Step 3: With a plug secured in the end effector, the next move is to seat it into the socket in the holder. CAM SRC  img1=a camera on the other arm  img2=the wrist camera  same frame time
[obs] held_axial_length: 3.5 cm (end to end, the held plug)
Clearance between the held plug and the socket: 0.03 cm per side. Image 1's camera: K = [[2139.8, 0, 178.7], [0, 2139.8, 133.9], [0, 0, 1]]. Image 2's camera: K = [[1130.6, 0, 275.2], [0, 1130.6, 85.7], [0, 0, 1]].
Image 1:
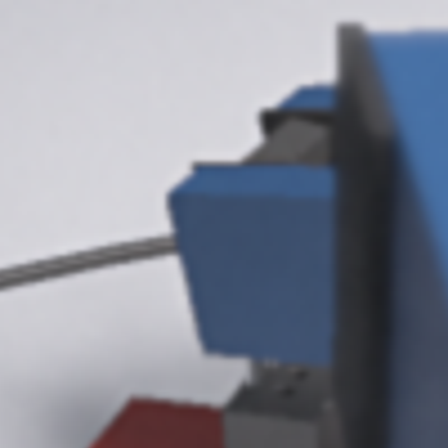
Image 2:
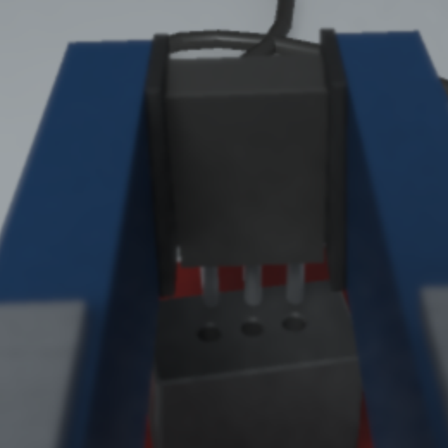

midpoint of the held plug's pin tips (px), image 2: [253, 299]
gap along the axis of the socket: 0.5 mm
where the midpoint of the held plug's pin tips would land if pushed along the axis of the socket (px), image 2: [253, 302]
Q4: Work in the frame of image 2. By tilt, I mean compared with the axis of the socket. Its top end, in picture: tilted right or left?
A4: left
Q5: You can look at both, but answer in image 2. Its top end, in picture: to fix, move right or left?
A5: right
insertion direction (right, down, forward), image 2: [-0.03, 0.86, 0.51]
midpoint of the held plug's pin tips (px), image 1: [271, 363]
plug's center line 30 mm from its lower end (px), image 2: [246, 111]
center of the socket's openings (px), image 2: [251, 327]
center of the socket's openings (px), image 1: [297, 373]
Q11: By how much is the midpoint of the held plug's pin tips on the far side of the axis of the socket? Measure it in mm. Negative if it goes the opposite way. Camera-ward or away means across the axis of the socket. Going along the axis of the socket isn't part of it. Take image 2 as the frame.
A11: 4.3
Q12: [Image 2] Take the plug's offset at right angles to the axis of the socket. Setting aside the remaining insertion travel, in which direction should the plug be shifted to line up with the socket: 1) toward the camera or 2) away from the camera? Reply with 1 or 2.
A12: 1
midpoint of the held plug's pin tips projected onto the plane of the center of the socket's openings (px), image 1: [271, 367]
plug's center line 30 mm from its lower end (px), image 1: [280, 179]
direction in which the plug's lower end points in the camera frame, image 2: [0.01, 0.77, 0.64]
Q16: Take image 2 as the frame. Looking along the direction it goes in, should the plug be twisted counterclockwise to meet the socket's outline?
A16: Yes.
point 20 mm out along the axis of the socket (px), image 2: [254, 188]
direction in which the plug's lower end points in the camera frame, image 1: [-0.02, 0.88, 0.47]
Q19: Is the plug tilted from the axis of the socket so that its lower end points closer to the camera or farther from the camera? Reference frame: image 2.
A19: farther
